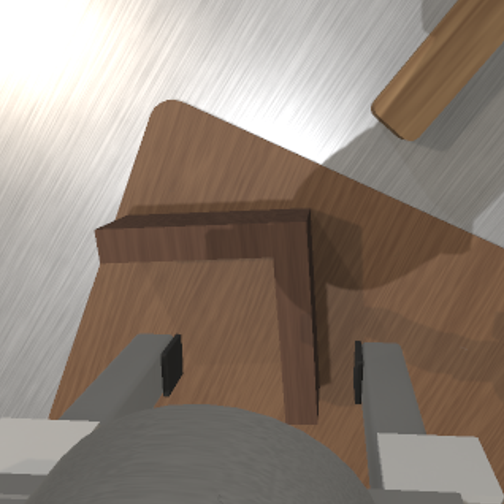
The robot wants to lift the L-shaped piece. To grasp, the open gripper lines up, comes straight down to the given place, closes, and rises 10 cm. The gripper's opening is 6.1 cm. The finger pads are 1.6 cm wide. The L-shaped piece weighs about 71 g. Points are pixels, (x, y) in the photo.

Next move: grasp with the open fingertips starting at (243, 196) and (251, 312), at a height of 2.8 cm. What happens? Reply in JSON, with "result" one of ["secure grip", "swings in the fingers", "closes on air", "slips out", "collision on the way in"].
{"result": "secure grip"}
